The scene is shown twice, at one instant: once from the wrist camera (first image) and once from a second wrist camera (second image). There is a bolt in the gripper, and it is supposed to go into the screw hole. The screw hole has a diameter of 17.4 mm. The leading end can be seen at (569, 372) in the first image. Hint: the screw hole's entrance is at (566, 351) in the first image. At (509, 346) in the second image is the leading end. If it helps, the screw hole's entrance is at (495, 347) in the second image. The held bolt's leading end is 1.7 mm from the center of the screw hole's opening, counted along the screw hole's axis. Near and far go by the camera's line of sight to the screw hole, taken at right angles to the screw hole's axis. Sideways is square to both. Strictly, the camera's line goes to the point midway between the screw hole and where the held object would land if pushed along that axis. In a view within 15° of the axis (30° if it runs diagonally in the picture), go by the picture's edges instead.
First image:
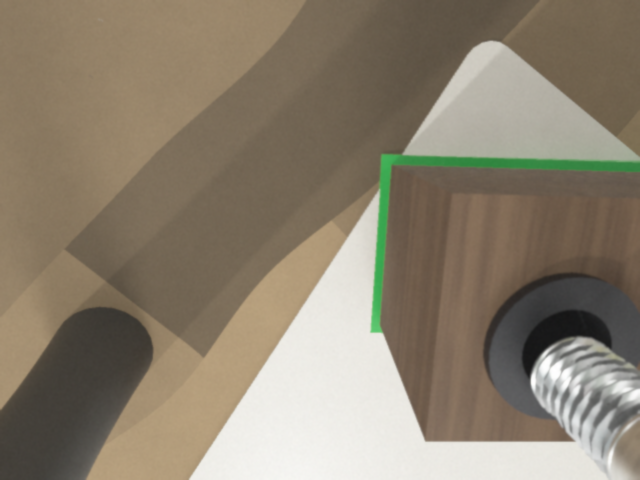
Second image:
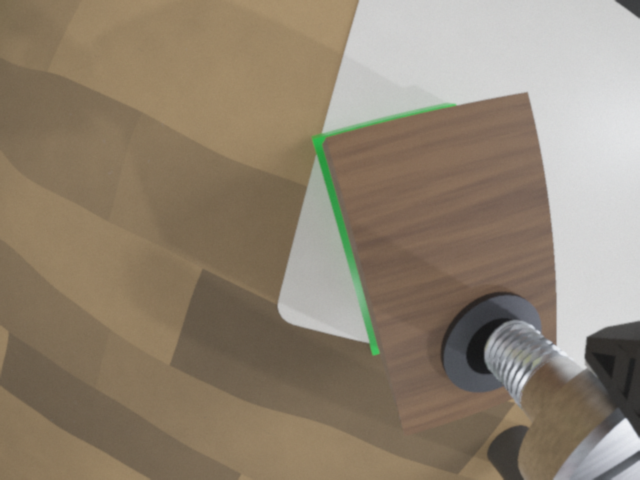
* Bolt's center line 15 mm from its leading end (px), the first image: (628, 425)
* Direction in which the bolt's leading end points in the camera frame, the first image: [-0.08, -0.26, 0.96]
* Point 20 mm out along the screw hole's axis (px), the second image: (530, 389)
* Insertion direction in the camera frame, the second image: [-0.01, -0.23, 0.97]
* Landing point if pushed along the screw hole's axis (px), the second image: (506, 343)
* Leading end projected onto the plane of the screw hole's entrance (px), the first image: (563, 367)
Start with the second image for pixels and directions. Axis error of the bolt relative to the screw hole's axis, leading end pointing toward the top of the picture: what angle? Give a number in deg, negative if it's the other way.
-1
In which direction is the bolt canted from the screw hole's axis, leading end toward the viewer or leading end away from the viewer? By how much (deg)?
Away, 2 degrees
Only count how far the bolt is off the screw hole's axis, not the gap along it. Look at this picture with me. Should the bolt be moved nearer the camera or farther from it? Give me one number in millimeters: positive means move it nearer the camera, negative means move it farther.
+2 mm
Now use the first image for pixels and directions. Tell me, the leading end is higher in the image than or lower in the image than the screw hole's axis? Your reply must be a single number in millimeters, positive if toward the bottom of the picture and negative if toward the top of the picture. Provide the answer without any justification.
+3
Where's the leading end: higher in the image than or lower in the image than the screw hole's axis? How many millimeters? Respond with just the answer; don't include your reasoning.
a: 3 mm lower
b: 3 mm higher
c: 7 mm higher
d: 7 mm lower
a
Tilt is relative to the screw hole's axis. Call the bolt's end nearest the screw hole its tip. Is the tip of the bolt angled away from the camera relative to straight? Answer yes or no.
no
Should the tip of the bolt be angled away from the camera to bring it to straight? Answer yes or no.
yes
